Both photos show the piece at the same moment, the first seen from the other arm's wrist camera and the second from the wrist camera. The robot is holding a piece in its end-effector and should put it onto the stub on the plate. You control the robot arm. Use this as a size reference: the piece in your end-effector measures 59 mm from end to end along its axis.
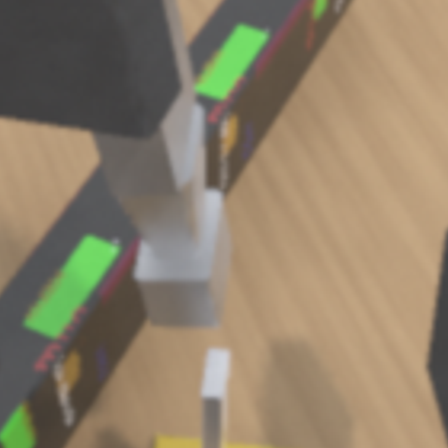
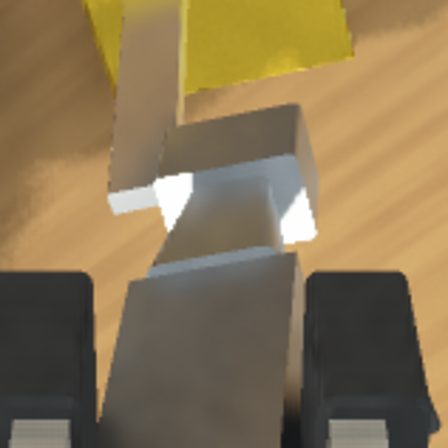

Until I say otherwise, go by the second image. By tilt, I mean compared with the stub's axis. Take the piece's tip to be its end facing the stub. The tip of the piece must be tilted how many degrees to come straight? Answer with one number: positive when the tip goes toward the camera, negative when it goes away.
+7°
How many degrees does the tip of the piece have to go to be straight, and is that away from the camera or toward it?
7°, toward the camera
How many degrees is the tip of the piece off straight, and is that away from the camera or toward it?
7°, away from the camera
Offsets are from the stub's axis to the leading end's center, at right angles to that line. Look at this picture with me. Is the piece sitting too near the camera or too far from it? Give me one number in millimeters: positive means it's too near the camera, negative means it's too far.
+7 mm
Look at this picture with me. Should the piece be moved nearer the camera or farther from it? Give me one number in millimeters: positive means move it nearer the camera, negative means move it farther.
-7 mm
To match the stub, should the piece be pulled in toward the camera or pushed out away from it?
Pushed out
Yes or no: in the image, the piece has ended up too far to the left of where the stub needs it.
No
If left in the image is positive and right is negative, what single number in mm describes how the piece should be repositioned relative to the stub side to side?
+10 mm
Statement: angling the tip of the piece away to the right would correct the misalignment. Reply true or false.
false
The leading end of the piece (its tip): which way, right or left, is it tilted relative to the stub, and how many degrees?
Right, 4°
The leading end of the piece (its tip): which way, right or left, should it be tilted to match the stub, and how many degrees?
Left, 4°
